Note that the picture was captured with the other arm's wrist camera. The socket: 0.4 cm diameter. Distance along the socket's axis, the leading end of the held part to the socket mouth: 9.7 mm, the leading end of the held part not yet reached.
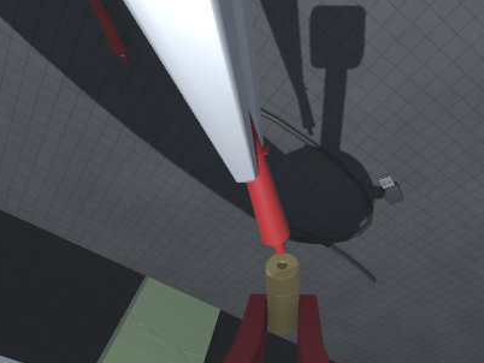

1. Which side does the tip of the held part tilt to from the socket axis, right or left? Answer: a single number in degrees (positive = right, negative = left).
+11.9
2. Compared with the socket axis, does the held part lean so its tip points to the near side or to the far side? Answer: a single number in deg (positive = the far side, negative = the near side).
-1.3
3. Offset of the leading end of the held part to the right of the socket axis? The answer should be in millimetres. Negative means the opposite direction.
-0.2
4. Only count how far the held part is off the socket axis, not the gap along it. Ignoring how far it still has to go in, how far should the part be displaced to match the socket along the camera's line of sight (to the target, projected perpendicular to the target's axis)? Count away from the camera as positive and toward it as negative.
+3.3 mm
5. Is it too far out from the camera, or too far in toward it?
Too far in toward the camera, 3.3 mm.
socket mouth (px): x=282, y=264
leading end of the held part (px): x=281, y=251
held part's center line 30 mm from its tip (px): x=258, y=178
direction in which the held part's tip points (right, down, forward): [0.19, 0.90, 0.39]
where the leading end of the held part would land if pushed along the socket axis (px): x=281, y=272
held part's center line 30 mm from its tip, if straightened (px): x=279, y=176
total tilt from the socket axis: 11.9 degrees
